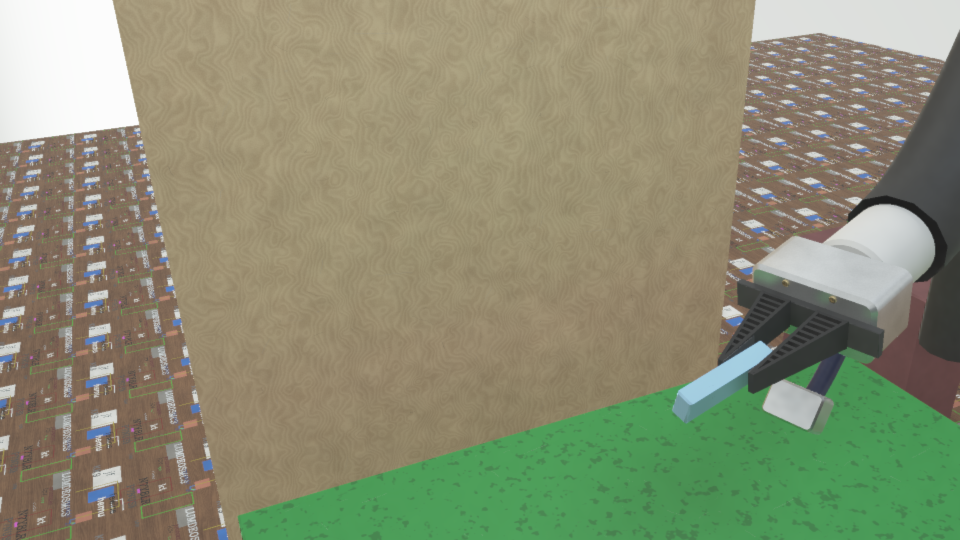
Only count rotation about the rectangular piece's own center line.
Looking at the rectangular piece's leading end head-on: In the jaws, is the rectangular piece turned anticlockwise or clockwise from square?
Clockwise
